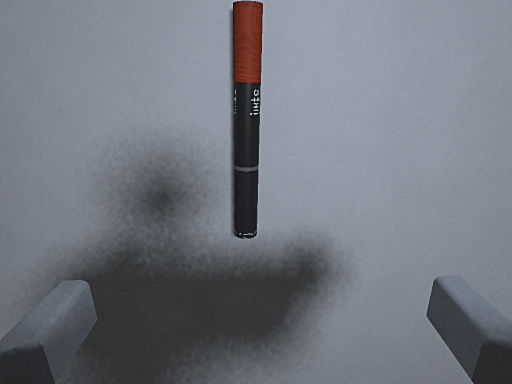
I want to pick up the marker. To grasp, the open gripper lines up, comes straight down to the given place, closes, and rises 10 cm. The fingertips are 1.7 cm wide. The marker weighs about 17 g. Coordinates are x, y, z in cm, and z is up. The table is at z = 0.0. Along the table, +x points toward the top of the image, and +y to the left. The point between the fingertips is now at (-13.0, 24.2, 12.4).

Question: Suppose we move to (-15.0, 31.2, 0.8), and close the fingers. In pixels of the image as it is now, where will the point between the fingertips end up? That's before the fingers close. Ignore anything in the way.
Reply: (156, 209)

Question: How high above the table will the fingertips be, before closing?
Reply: 0.8 cm

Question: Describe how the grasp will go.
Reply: A finger hits the marker on the way in.

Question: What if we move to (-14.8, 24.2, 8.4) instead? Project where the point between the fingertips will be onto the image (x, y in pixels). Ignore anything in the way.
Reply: (259, 273)
